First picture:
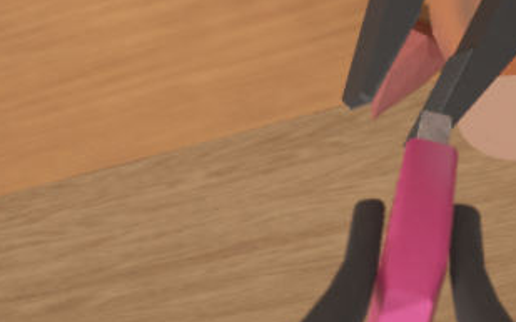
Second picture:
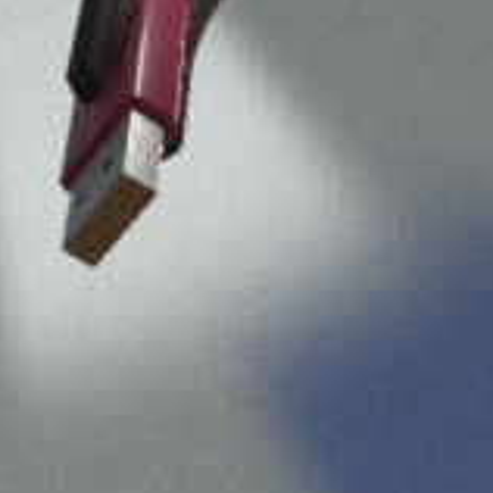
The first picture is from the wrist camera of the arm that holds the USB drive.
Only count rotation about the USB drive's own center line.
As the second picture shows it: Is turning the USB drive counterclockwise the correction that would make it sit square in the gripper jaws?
No
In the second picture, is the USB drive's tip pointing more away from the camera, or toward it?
Toward
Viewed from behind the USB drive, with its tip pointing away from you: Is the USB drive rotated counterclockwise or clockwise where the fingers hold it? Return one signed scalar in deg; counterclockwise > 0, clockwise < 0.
-10
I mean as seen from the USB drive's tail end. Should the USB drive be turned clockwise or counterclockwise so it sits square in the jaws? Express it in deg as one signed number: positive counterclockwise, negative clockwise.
10
